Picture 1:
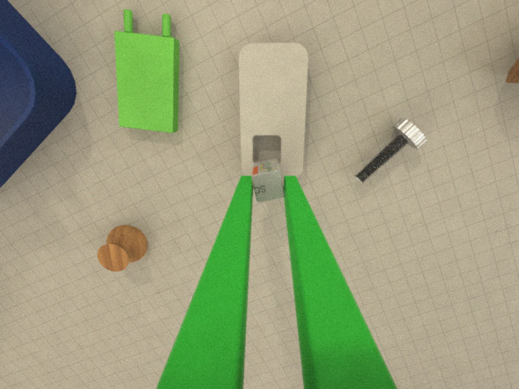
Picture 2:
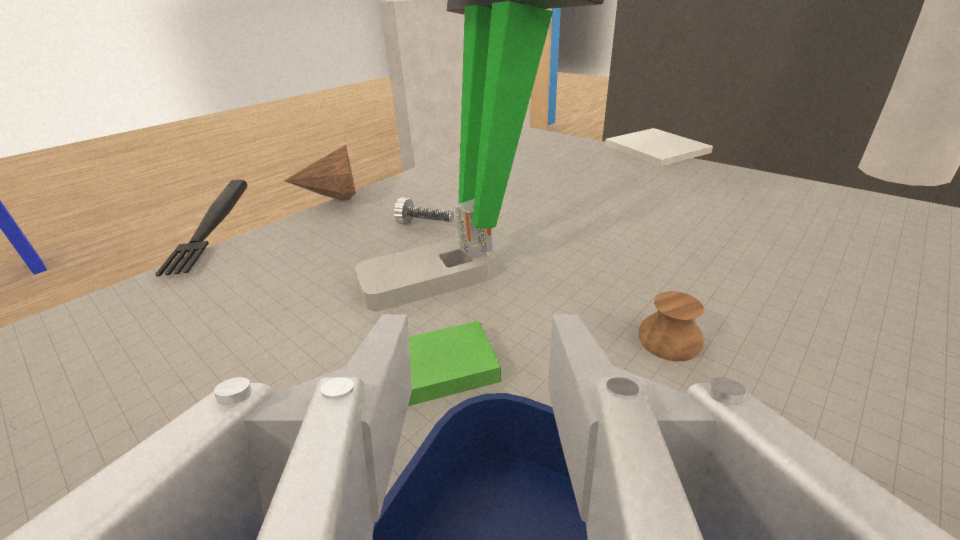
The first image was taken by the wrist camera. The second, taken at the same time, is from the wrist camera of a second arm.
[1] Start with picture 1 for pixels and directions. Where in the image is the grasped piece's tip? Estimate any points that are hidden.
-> (267, 172)
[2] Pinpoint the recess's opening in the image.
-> (266, 150)
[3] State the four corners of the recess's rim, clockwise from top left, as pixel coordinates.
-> (252, 135), (281, 136), (280, 163), (253, 163)
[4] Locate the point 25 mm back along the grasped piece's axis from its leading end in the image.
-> (268, 184)
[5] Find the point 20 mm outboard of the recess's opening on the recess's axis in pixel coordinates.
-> (264, 157)
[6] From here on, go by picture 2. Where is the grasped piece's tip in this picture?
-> (476, 250)
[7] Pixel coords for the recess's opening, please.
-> (455, 257)
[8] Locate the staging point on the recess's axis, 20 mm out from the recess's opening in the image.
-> (453, 227)
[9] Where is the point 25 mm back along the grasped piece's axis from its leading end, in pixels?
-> (472, 211)
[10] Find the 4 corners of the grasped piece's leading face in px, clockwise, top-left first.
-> (460, 250), (479, 242), (492, 250), (473, 258)
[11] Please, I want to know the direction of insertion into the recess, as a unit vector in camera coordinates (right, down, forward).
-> [0.04, 0.84, 0.55]
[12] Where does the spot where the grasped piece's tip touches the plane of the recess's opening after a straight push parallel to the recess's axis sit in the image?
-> (476, 251)
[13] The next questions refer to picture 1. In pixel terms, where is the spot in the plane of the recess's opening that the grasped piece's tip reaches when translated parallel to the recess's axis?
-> (267, 172)
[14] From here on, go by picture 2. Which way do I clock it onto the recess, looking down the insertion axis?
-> Clockwise
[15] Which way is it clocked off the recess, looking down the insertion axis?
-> Counterclockwise
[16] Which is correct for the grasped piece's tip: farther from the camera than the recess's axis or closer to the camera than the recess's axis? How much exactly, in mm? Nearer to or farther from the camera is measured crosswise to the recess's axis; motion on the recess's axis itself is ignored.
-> farther, 5.0 mm
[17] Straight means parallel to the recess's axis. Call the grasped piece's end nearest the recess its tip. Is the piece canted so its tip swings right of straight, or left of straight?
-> Right
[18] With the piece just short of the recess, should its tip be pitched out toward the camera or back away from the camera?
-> Back away from the camera
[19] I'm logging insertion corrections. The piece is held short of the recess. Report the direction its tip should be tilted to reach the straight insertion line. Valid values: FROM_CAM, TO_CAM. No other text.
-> FROM_CAM
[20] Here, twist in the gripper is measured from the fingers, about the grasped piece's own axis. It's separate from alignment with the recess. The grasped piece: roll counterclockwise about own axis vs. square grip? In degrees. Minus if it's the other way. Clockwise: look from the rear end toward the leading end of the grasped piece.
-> +12
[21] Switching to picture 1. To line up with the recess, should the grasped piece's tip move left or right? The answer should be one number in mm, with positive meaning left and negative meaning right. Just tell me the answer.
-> +0.5
